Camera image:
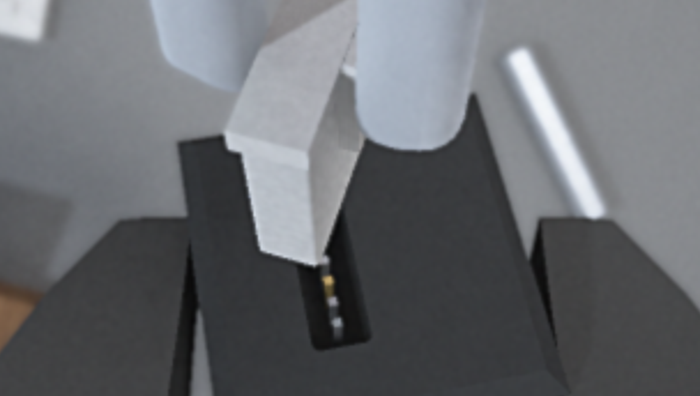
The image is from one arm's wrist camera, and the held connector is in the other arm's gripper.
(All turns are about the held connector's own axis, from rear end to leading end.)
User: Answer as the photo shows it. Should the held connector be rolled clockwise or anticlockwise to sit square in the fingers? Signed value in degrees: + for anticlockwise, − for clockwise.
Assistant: -4
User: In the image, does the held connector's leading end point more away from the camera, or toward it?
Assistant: away
